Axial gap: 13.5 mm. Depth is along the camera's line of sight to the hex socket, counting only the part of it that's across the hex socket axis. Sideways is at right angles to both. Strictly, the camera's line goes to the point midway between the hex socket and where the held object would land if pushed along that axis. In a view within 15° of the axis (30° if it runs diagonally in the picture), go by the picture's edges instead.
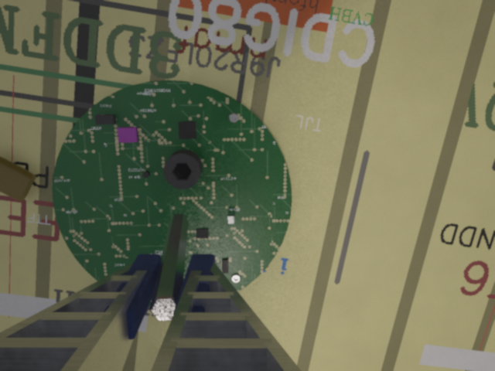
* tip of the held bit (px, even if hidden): (179, 221)
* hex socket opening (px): (182, 171)
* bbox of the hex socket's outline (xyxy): [173, 163, 191, 179]
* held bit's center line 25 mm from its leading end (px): (176, 240)
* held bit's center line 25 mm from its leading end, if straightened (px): (171, 242)
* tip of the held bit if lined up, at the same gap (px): (178, 178)
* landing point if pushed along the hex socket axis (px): (182, 211)
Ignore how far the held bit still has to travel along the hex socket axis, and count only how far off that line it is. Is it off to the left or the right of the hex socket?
right
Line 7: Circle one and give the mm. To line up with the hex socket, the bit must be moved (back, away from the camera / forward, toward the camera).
Forward, toward the camera, 19 mm
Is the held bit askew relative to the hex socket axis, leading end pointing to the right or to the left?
left
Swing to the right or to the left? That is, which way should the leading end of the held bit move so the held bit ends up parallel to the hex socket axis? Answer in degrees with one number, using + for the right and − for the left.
+3
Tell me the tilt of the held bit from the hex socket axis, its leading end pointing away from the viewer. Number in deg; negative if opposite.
+3
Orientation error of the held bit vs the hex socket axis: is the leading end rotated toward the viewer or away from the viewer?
away
